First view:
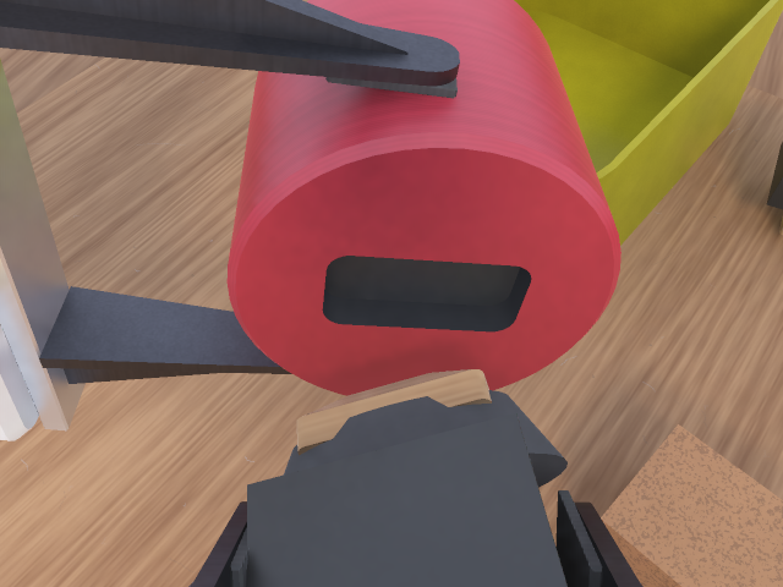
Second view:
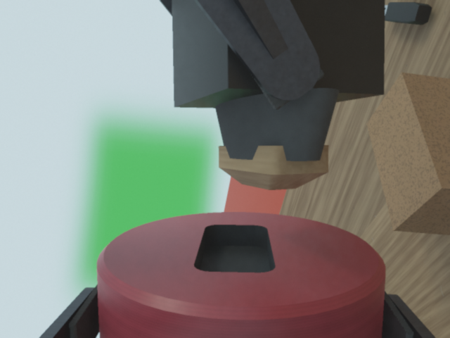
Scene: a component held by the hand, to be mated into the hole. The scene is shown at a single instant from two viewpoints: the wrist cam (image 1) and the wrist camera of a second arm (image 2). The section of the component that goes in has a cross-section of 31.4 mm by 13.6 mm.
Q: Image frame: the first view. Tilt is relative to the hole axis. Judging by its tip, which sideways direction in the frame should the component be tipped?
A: Right

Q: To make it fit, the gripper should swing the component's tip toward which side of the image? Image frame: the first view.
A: Right

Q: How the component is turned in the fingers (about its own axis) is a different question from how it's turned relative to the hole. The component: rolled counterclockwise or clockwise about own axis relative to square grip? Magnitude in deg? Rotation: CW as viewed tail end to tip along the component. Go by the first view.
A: 15° counterclockwise

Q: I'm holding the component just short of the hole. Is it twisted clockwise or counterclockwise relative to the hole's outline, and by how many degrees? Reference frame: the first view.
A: Counterclockwise, 24 degrees.

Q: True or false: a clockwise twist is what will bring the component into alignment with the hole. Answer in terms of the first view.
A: True

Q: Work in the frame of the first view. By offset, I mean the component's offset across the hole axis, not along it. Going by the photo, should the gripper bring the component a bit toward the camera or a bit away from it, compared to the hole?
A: A bit toward the camera, 6.2 mm.

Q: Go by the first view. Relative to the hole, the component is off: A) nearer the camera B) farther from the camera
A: B
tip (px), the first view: (394, 394)
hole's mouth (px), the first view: (425, 296)
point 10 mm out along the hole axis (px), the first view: (429, 340)
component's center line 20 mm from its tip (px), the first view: (411, 504)
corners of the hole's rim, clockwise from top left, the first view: (327, 254), (536, 267), (510, 332), (321, 323)
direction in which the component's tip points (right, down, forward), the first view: [-0.13, -0.73, 0.67]
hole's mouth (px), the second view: (235, 244)
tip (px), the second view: (267, 186)
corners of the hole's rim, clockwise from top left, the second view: (206, 224), (266, 225), (277, 273), (191, 271)
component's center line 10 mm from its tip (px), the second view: (267, 143)
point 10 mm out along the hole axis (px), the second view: (235, 206)
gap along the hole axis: 16.2 mm
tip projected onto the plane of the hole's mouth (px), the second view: (265, 252)
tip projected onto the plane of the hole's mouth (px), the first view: (390, 321)

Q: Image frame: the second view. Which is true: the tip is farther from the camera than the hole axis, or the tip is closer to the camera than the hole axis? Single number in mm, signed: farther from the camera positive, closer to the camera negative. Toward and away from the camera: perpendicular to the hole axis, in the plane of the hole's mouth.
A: -5.2

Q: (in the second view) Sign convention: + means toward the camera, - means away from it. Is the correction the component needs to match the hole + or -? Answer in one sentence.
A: The correction is -.
